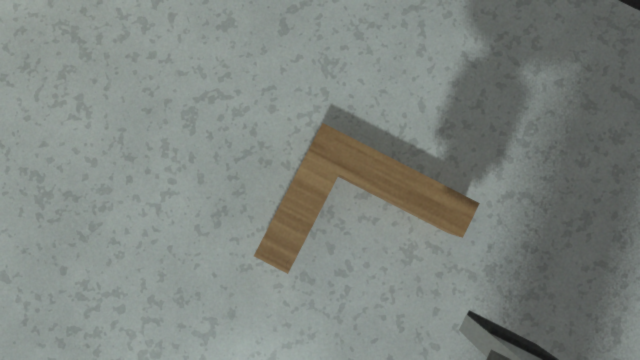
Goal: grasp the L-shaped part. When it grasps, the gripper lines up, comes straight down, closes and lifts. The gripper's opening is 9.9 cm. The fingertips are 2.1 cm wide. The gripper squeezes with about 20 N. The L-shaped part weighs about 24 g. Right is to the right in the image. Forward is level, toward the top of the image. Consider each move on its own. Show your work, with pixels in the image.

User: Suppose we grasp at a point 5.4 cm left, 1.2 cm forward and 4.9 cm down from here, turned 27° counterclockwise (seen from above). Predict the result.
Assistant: Open fingertips: [365, 31] and [369, 267]
Their height above the table: 2.6 cm
Way in: clear.
Between the pads: nothing. They close 0.8 cm short of it.
Answer: The fingers miss it, and close on air.

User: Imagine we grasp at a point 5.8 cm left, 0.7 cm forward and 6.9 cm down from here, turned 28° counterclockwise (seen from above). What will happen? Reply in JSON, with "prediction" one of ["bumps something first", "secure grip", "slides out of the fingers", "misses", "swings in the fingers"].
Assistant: Open fingertips: [349, 61] and [355, 270]
Their height above the table: 0.6 cm
Way in: clear.
The fingers overlap it by 1.3 cm from their tips.
Width at the pads: 2.9 cm
Once gripped, the pads press on it about 15° from head-on.
Weight: about 24 g
Center of mass: [353, 193], 1.3 cm horizontally from the middle of where it's gripped
The pads can hold that.
Answer: {"prediction": "secure grip"}

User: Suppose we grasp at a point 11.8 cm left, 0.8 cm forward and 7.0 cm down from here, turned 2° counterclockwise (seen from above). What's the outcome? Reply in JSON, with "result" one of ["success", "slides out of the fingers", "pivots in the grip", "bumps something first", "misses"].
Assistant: Open fingertips: [181, 257] and [271, 68]
Their height above the table: 0.6 cm
Way in: clear.
Between the pads: nothing. They close 2.1 cm to the side of it.
Answer: {"result": "misses"}

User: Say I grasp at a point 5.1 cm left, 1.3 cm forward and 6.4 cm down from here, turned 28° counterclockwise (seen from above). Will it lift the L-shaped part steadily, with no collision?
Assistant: Open fingertips: [366, 43] and [373, 259]
Their height above the table: 1.2 cm
Way in: clear.
The fingers overlap it by 0.7 cm from their tips.
Width at the pads: 2.4 cm
Once gripped, the pads press on it head-on.
Weight: about 24 g
Center of mass: [353, 193], 1.2 cm horizontally from the middle of where it's gripped
The pads can hold that.
Answer: Yes

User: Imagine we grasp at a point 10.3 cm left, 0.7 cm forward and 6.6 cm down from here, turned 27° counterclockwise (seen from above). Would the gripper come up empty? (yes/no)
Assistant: Open fingertips: [254, 58] and [256, 271]
Their height above the table: 1.0 cm
Way in: clear.
The fingers overlap it by 0.9 cm from their tips.
They meet a corner or a slope.
That's too steep for friction to hold.
Answer: yes

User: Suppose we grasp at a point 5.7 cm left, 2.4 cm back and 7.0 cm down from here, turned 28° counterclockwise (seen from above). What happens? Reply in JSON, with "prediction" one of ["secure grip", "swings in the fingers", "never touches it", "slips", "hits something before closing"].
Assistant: Open fingertips: [352, 126] and [358, 337]
Their height above the table: 0.6 cm
Way in: clear.
The fingers overlap it by 1.3 cm from their tips.
Width at the pads: 1.9 cm
Once gripped, the pads press on it head-on.
Weight: about 24 g
Center of mass: [353, 193], 1.3 cm horizontally from the middle of where it's gripped
The pads can hold that.
Answer: {"prediction": "secure grip"}
